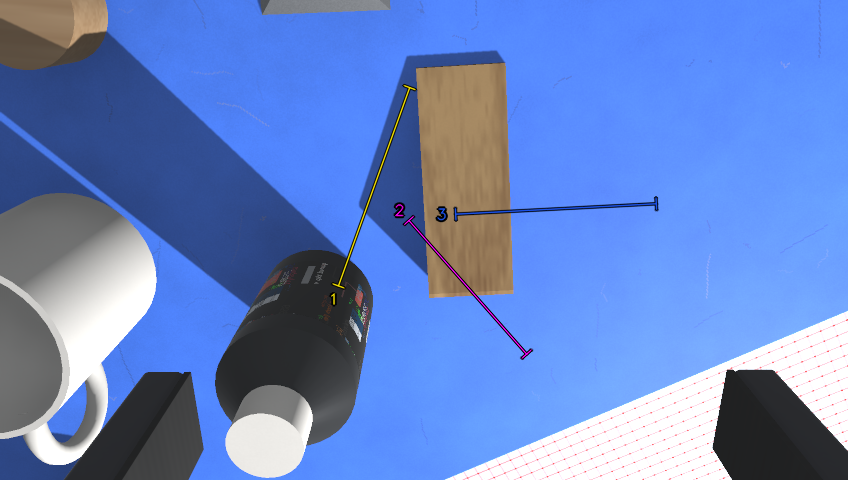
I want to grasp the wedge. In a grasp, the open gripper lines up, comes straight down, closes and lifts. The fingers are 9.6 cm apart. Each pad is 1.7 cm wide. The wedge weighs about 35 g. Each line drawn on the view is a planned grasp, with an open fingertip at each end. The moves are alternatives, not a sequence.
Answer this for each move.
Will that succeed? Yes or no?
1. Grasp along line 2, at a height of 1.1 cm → No
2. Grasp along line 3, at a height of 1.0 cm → No
